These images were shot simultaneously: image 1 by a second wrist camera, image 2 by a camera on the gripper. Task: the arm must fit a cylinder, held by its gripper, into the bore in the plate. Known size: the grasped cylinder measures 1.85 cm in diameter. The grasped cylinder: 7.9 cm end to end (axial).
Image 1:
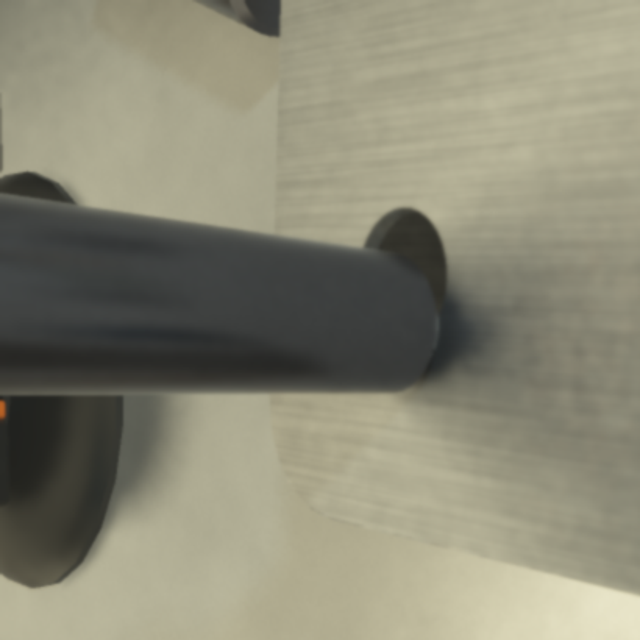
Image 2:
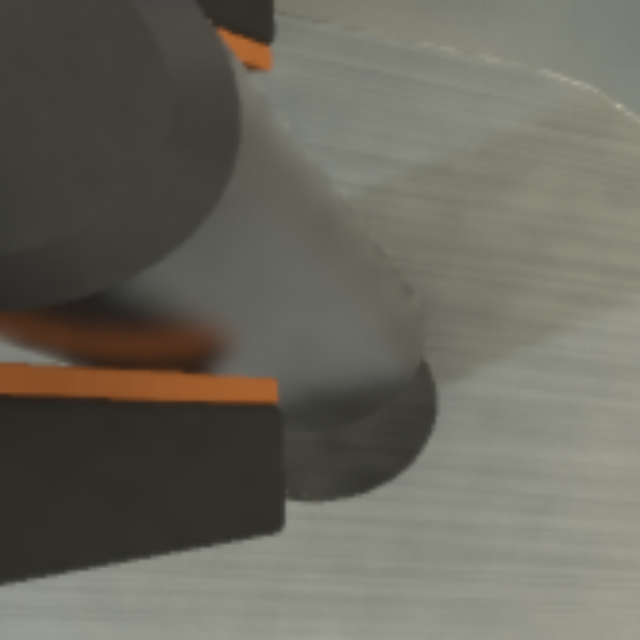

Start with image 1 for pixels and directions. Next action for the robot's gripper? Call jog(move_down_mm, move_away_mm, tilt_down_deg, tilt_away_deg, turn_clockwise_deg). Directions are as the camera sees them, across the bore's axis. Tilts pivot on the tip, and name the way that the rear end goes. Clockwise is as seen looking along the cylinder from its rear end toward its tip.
jog(-6.0, 1.6, -2, 1, 0)
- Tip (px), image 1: [401, 324]
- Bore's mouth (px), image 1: [400, 278]
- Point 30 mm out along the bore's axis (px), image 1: [160, 240]
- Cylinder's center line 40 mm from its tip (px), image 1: [54, 299]
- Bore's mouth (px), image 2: [313, 400]
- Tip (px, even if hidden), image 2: [304, 332]
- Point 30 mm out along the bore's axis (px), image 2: [247, 379]
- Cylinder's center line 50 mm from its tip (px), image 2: [145, 222]
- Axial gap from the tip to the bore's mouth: 0.4 mm
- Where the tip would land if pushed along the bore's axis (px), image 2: [305, 332]
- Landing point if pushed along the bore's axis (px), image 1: [404, 324]
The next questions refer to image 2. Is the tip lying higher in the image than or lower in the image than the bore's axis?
Higher
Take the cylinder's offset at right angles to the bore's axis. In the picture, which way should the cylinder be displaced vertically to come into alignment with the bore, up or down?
Down
